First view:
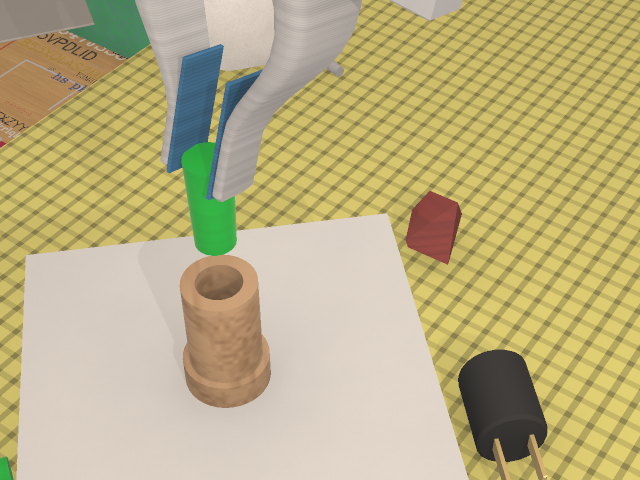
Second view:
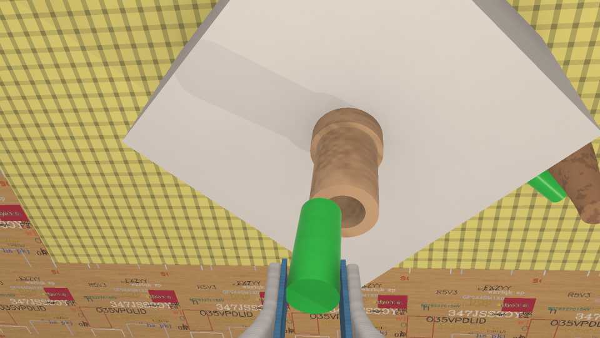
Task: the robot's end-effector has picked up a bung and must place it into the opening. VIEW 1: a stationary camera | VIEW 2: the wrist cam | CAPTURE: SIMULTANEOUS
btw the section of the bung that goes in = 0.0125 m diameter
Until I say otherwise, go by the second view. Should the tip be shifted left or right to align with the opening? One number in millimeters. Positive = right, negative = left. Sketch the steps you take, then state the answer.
Tip at [321, 213], opening at [343, 212]
Gap along the axis ≈ 7.4 mm
Pushed straight in, it lands at [322, 196]
Its miss has a component of 21.7 px left
Scale that way ≈ 3.36 px/mm
Offset = 21.7 / 3.36 = 6.5 mm
Answer: 6.5
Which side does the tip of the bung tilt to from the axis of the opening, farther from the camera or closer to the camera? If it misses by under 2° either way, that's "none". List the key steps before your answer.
If it were straight, the bung would be seen about 43° from end-on
It's seen about 43° from end-on
Its back end leans 43 - 43 = 0°
Answer: none
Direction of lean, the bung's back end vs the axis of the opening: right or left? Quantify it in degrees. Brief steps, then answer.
Tip at [321, 213]
20 mm back along its center line: [315, 267]
If it were straight, that would be at [315, 266]
The difference has a component of 0.0 px left
At about 3.94 px/mm, that's 0.0 / 3.94 = 0.0 mm
Its back end leans asin(0.0 / 20) = 0° that way
Answer: 0°
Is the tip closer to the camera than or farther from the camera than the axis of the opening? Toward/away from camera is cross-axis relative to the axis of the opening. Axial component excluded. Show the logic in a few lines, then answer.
The second view: tip at [321, 213], opening at [343, 212]
The first view: tip at [215, 240], opening at [218, 282]
Let g be the gap along the axis, d the offset away from the second view's camera, and s the offset to the right in the second view
s ≈ -6.5 mm
In the second view it looks 0.6 mm out along the axis: 0.68 g + 0.73 d + 0.02 s = 0.6
In the first view it looks 11.3 mm out along the axis: 0.69 g - 0.46 d - 0.55 s = 11.3
Solving: g = 7.3 mm, d = -5.8 mm
Answer: Closer
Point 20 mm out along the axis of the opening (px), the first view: [213, 229]
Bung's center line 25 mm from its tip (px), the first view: [208, 171]
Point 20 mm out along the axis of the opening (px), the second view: [340, 262]
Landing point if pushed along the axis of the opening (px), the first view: [217, 259]
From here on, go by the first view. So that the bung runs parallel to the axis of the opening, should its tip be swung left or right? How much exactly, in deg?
0°
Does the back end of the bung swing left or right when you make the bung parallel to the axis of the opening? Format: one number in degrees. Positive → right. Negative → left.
0
